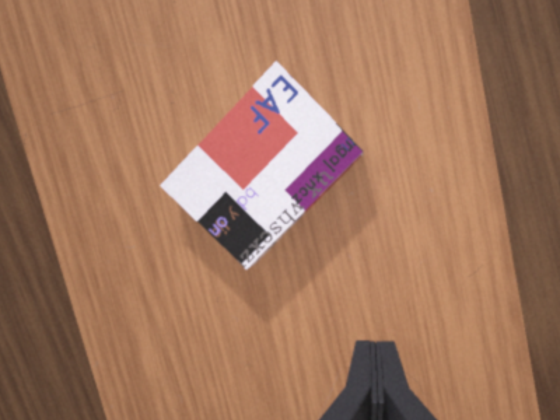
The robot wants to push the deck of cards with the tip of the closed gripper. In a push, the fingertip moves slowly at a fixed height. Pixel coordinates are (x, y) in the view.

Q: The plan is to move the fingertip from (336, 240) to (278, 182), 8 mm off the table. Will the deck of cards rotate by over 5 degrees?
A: No.
